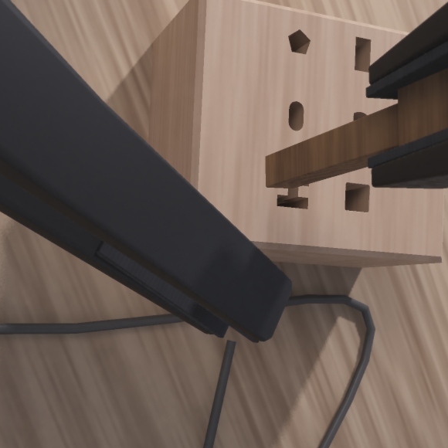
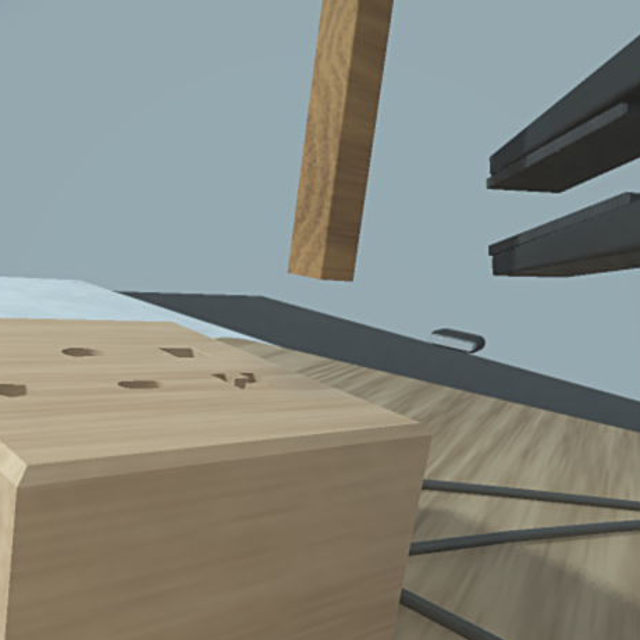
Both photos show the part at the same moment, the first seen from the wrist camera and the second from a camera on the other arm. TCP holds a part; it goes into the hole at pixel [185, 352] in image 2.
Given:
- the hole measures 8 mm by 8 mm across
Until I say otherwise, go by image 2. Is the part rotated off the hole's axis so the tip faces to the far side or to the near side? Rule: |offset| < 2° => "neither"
neither
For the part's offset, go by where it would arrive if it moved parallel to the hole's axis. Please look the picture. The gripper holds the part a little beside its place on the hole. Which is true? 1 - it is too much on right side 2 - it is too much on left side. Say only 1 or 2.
1
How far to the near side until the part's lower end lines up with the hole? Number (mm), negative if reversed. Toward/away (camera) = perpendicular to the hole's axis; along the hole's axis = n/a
-28.2
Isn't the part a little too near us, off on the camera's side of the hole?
Yes
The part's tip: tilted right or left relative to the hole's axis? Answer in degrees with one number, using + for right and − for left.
+1
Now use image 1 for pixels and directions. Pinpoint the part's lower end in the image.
[279, 172]
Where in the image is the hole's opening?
[357, 197]
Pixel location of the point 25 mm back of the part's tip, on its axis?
[335, 153]
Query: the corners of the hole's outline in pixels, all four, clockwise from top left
[345, 182], [369, 185], [368, 212], [344, 210]
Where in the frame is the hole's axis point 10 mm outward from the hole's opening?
[377, 193]
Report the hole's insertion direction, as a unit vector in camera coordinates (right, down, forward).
[-0.35, 0.02, 0.93]
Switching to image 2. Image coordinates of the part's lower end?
[320, 277]
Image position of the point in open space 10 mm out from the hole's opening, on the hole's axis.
[191, 302]
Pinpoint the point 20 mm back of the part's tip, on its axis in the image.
[337, 148]
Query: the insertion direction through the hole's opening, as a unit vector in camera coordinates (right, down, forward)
[-0.16, 0.96, 0.21]
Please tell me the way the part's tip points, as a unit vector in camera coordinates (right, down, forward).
[-0.14, 0.97, 0.19]
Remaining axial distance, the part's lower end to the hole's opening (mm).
21.1 mm
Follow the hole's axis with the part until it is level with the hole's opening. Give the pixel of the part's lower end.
[300, 404]
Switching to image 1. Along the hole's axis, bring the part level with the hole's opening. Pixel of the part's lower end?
[244, 184]
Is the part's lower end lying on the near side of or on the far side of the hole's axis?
near side
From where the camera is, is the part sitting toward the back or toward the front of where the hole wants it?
front
